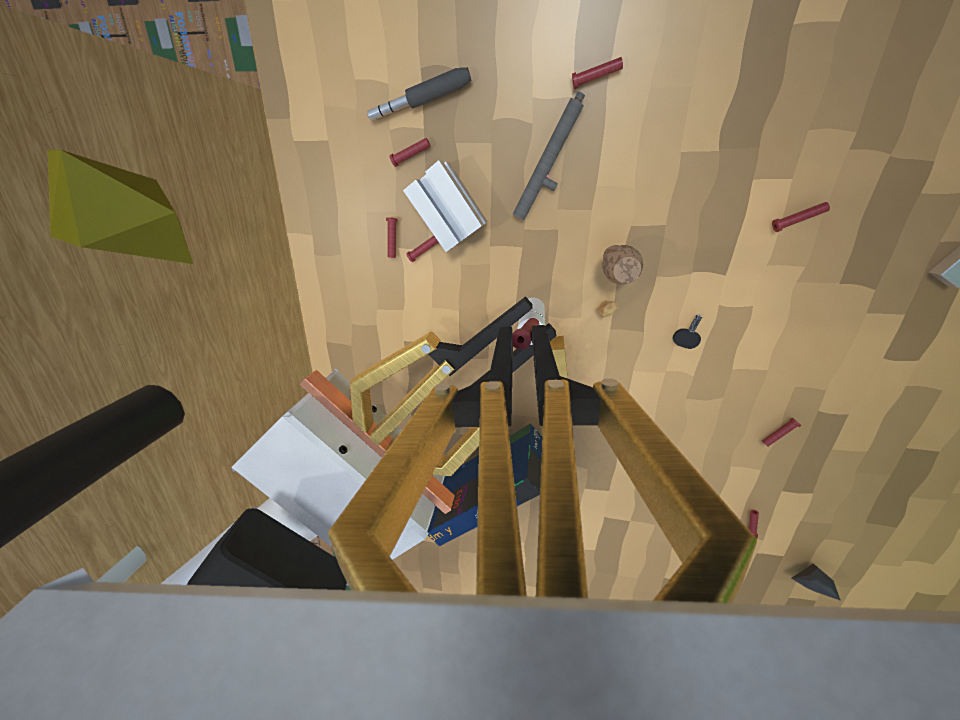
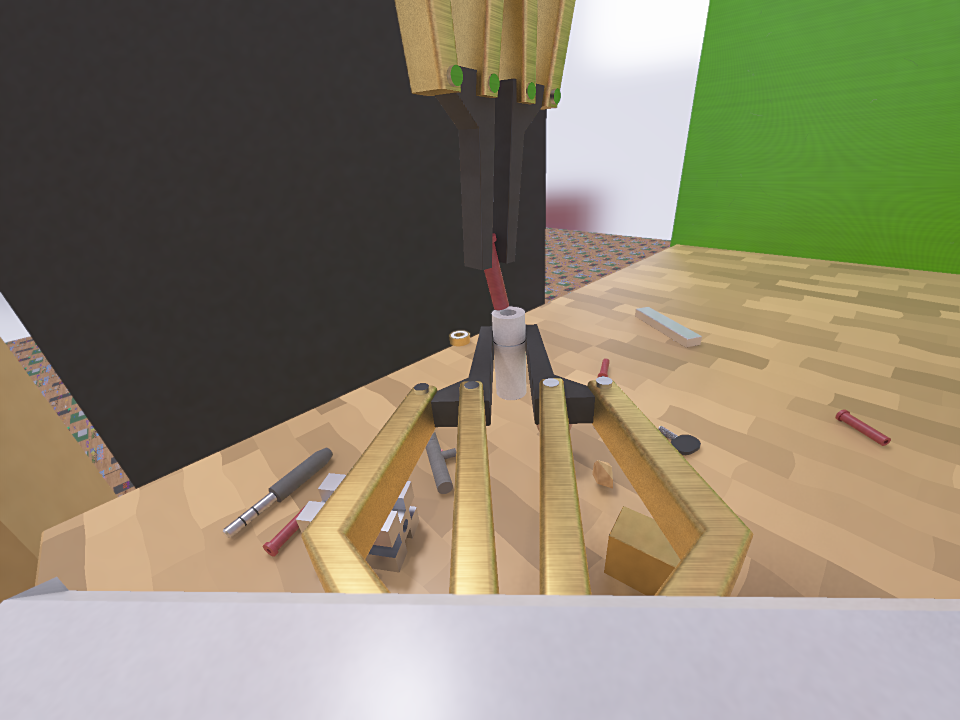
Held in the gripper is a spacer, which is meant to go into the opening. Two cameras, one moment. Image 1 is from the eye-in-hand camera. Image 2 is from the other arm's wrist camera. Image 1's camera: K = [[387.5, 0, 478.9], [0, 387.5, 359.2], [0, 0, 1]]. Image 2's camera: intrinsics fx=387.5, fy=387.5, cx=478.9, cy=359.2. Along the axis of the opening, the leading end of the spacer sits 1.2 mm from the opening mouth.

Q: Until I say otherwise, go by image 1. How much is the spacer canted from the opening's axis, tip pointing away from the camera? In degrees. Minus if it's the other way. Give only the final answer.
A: 6
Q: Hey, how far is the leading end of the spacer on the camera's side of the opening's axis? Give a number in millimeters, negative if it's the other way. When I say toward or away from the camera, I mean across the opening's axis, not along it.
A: 4.3
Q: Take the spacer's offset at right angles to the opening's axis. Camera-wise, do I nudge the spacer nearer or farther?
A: farther
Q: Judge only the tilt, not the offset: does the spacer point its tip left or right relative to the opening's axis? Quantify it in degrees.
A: right, 9 degrees
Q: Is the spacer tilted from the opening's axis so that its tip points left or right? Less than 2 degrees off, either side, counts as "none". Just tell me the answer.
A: right
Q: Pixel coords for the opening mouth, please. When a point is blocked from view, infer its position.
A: (530, 332)
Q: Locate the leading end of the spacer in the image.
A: (532, 324)
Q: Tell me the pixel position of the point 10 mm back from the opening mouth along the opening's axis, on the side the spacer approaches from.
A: (530, 339)
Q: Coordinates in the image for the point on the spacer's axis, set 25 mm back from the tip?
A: (522, 337)
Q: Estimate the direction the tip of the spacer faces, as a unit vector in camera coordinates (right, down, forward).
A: [0.30, -0.30, 0.91]
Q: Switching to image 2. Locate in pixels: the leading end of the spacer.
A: (501, 306)
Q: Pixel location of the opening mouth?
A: (508, 312)
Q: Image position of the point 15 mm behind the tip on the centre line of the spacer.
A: (492, 271)
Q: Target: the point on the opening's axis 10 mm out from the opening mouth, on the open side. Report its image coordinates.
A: (507, 288)
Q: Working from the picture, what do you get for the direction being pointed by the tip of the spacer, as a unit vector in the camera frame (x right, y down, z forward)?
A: [0.25, 0.84, 0.48]
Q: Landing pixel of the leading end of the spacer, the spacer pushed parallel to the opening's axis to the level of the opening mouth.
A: (501, 309)
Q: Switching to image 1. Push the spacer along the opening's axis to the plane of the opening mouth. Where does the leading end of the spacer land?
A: (532, 323)
